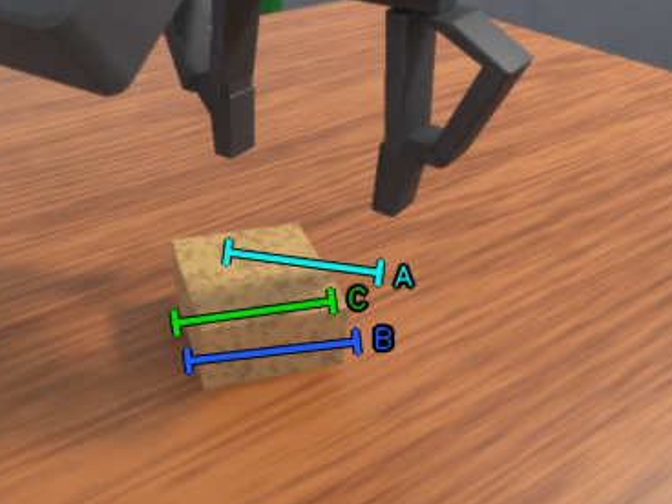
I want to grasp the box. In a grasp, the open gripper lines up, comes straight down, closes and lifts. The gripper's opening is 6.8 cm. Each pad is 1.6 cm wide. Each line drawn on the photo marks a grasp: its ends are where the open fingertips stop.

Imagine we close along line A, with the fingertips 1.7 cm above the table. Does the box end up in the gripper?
No.
